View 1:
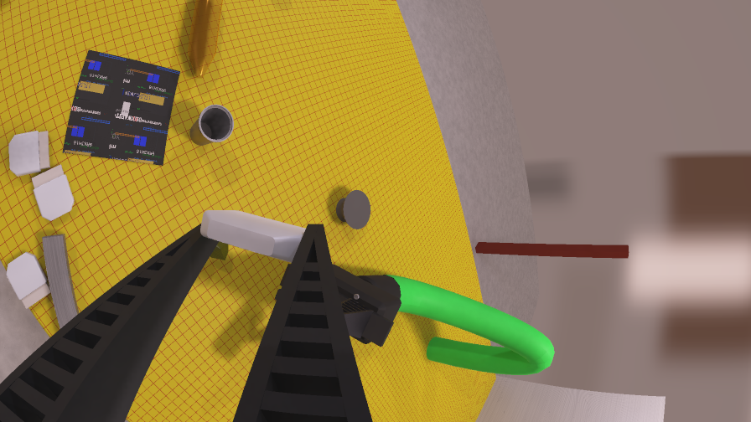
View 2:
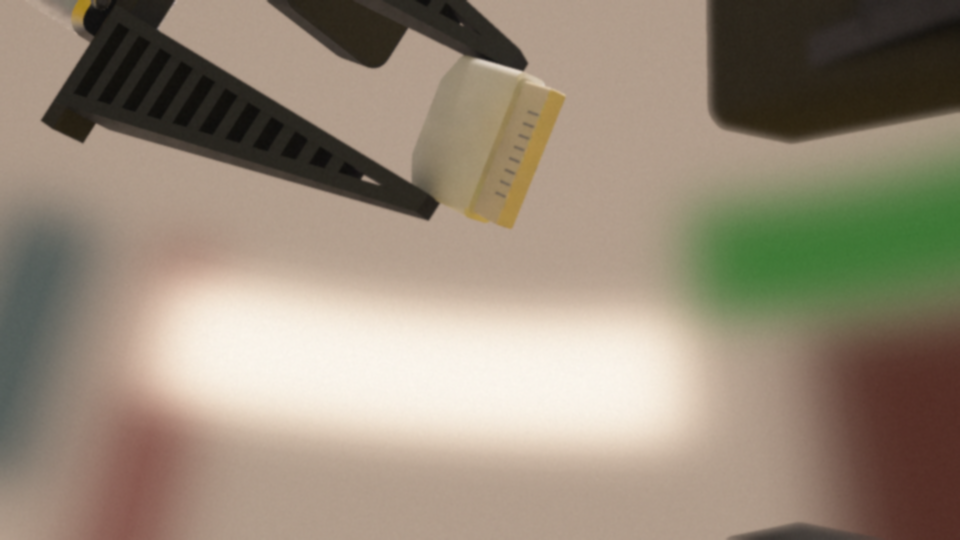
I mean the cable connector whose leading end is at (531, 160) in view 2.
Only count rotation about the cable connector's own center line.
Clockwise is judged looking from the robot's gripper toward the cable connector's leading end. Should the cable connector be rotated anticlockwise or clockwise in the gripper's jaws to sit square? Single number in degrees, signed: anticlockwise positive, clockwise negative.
+14
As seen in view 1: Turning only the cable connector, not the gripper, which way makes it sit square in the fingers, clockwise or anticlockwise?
anticlockwise
